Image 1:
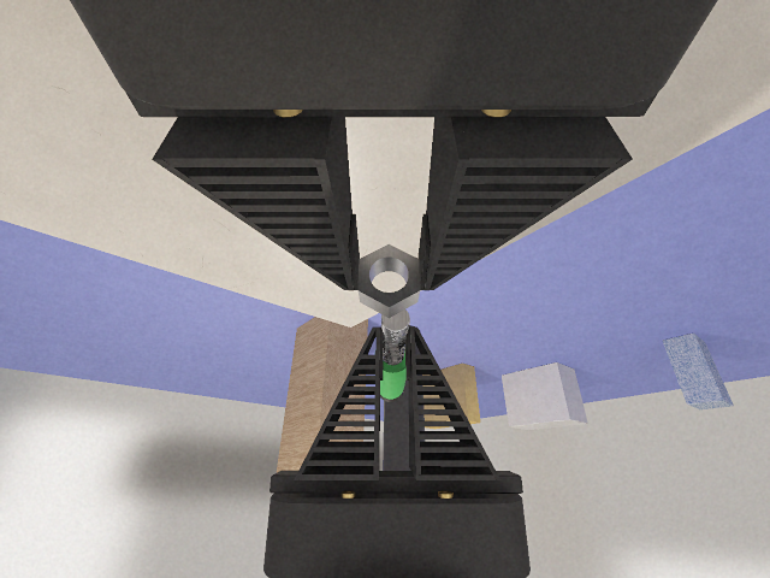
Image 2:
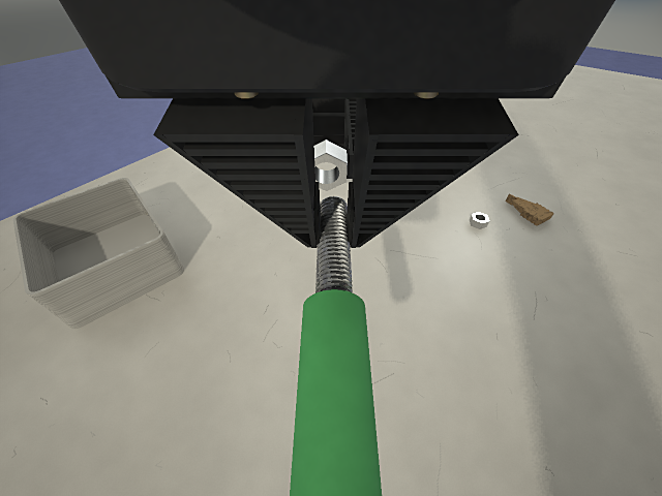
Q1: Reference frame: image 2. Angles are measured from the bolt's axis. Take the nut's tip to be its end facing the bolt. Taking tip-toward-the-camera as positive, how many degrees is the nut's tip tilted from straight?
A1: -4.6 degrees

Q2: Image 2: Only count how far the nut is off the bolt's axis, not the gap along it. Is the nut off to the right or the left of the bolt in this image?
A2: The left
